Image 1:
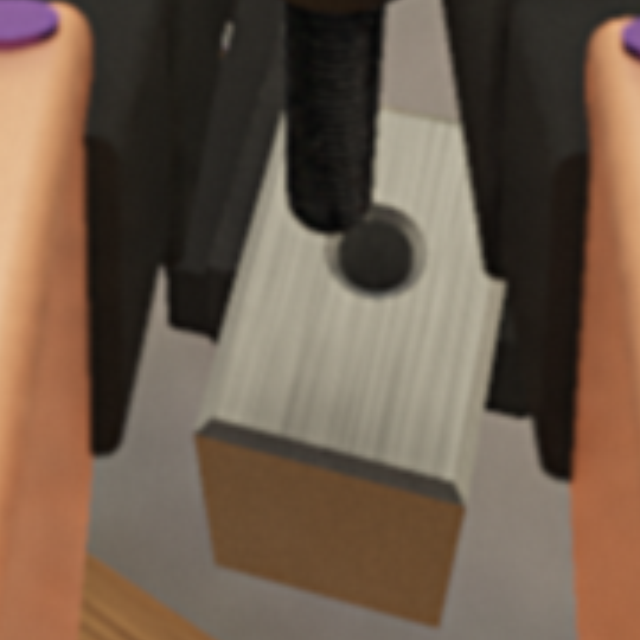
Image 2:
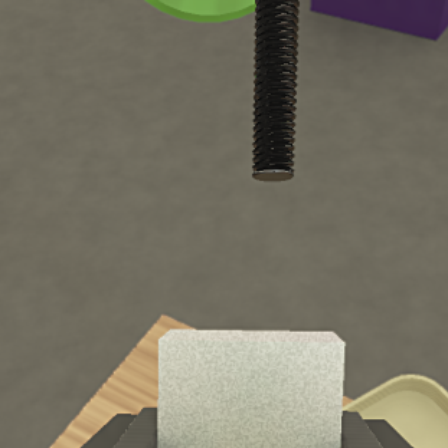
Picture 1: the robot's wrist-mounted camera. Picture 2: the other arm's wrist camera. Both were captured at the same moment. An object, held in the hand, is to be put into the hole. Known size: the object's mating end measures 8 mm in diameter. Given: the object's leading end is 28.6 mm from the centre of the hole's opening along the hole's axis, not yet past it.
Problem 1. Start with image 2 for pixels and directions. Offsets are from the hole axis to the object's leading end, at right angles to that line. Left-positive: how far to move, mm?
3.1 mm
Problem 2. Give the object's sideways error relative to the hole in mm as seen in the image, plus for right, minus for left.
+3.1 mm
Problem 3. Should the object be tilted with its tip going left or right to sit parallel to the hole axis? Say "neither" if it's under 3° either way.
neither
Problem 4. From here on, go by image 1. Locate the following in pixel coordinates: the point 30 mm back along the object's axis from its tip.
(334, 8)
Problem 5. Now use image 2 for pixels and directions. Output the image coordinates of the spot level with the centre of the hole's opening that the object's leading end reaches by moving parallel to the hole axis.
(268, 333)
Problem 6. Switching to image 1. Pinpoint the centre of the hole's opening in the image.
(375, 250)
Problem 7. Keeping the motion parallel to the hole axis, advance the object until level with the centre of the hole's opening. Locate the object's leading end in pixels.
(327, 325)
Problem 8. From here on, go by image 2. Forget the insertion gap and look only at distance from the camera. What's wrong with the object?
Too far from the camera.
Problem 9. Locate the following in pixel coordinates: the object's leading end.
(273, 177)
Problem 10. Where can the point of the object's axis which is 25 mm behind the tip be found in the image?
(276, 31)
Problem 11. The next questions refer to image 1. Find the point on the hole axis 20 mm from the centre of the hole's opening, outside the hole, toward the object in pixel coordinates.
(381, 160)
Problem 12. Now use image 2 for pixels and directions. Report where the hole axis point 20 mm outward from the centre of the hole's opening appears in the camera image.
(254, 215)
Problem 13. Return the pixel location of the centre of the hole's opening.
(251, 332)
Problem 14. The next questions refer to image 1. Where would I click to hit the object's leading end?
(329, 197)
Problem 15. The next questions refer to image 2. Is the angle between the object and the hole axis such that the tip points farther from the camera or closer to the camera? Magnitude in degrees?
Farther, 1°
